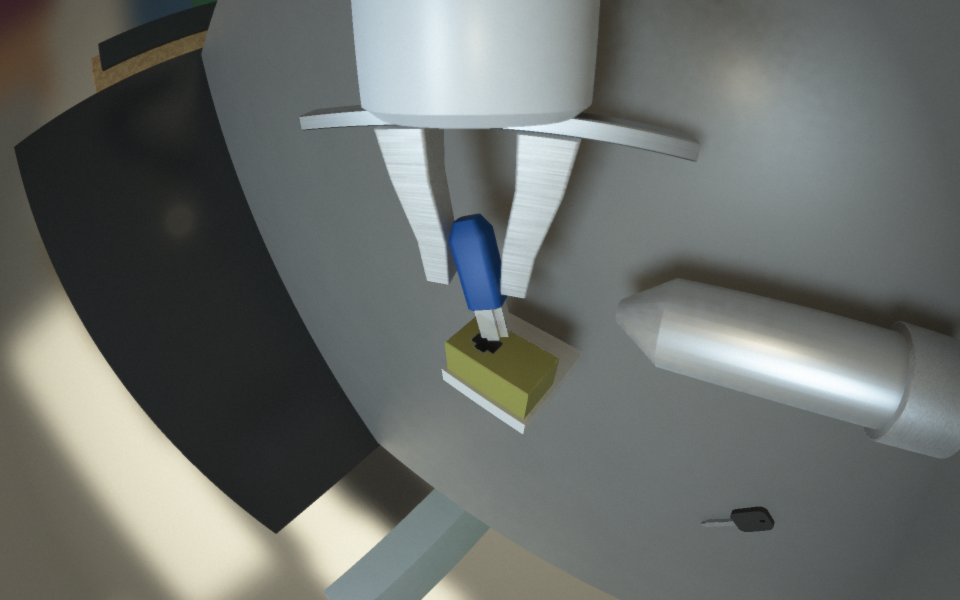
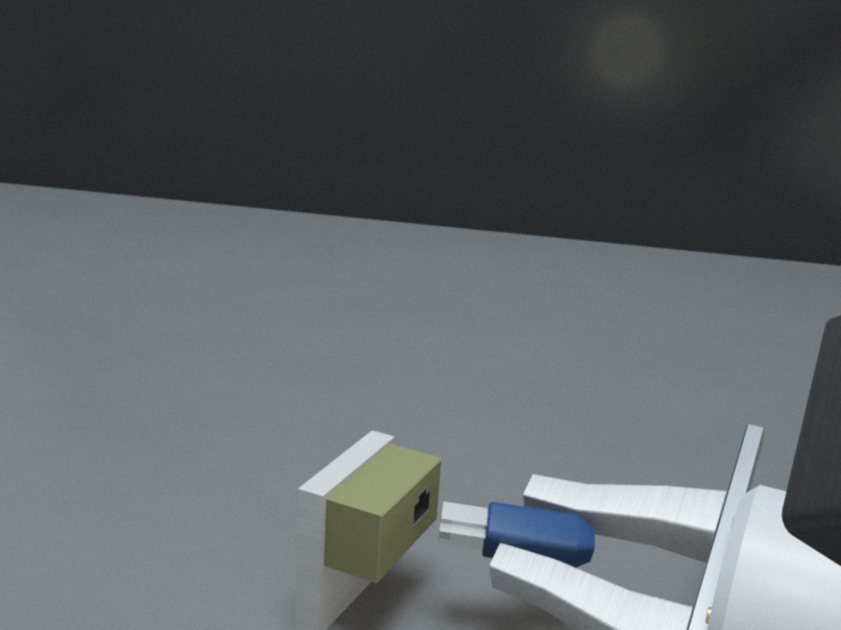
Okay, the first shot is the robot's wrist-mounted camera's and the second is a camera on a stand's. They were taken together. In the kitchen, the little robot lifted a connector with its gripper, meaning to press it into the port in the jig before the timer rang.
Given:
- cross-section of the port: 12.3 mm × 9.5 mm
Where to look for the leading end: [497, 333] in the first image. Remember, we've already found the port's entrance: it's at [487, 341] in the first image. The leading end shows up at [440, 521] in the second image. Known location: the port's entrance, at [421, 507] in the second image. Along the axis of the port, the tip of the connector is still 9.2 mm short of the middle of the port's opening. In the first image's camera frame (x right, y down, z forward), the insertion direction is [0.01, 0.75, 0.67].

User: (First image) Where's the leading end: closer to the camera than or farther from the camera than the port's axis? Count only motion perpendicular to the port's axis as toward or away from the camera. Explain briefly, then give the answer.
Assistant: The first image: leading end at [497, 333], port at [487, 341]
The second image: leading end at [440, 521], port at [421, 507]
Let g be the gap along the axis, d the offset away from the first image's camera, and s the offset to the right in the first image
s ≈ 4.3 mm
In the first image it looks 3.6 mm out along the axis: 0.66 g + 0.75 d - 0.02 s = 3.6
In the second image it looks 7.1 mm out along the axis: 0.94 g + 0.32 d - 0.12 s = 7.1
Solving: g = 9.2 mm, d = -3.2 mm
=> Closer
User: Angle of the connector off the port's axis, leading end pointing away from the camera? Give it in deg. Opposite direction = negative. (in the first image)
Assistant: -16
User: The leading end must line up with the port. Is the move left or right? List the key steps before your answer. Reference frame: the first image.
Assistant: Leading end at [497, 333], port at [487, 341]
Gap along the axis ≈ 9.2 mm
Pushed straight in, it lands at [496, 347]
Its miss has a component of 9.7 px right
Scale that way ≈ 2.28 px/mm
Offset = 9.7 / 2.28 = 4.3 mm
=> Left
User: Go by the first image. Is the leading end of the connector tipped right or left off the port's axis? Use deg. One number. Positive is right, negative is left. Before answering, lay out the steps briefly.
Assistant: Leading end at [497, 333]
30 mm back along its center line: [479, 267]
If it were straight, that would be at [499, 276]
The difference has a component of 19.9 px left
At about 2.7 px/mm, that's 19.9 / 2.7 = 7.4 mm
Its tail end leans asin(7.4 / 30) = 14° that way, so its leading end points right
=> 14
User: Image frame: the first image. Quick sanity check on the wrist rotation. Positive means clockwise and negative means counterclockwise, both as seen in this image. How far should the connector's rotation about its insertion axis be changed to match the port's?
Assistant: 23°
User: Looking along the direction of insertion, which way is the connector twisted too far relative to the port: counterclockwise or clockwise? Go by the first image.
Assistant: counterclockwise
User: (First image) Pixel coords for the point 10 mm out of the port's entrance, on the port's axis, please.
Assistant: [487, 326]
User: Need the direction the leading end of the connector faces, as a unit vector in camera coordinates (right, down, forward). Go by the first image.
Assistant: [0.24, 0.88, 0.41]
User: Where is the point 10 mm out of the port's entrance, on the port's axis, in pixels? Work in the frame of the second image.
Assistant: [448, 515]
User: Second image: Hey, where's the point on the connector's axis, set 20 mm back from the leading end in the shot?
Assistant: [500, 531]
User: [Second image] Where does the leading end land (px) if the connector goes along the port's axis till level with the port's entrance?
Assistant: [414, 514]
